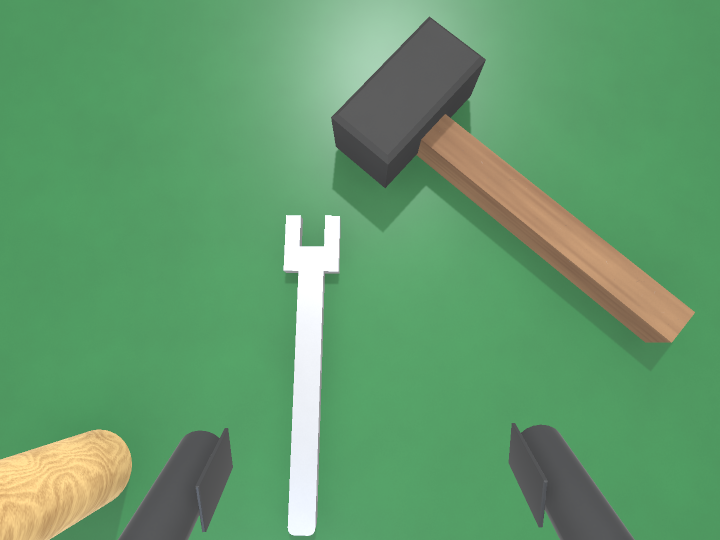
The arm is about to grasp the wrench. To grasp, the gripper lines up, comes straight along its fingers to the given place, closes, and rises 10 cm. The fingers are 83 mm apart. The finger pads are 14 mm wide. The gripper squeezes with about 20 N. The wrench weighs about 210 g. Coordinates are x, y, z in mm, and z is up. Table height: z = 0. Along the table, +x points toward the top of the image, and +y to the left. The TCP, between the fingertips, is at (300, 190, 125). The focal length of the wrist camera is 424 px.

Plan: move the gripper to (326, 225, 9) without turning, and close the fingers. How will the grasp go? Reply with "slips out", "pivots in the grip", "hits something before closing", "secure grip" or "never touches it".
secure grip

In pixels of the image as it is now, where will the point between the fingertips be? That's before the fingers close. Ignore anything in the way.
(307, 350)

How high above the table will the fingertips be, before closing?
9 mm
